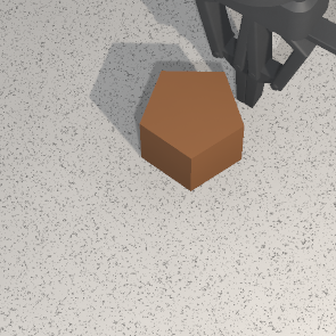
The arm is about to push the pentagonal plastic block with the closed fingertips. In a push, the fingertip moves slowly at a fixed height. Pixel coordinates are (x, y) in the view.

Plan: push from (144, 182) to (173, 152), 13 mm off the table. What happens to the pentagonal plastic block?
It slides along with almost no turn.
